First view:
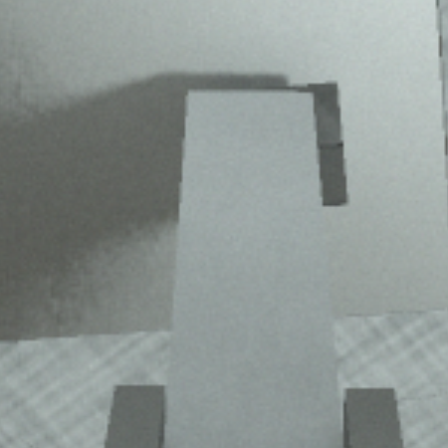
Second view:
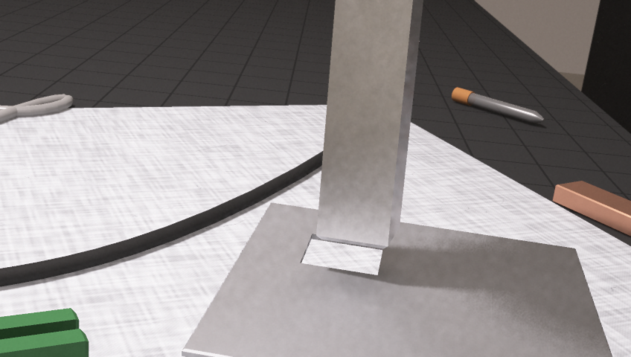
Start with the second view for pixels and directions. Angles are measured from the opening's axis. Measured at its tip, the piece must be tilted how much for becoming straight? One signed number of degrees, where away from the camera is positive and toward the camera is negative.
+6°

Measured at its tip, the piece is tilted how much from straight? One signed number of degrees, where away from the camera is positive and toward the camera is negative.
-6°

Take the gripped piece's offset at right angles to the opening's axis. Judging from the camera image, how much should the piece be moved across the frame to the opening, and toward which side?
3.2 mm toward the left

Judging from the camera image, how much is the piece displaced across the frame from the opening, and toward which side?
3.2 mm toward the right

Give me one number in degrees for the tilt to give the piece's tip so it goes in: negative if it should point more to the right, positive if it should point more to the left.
+2°

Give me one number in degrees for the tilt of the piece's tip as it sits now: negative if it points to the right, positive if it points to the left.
-2°

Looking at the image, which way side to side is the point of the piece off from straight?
Right

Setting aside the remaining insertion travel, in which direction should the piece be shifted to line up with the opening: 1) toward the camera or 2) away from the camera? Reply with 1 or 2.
2

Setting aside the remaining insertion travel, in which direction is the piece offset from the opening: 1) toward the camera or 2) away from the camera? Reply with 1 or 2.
1
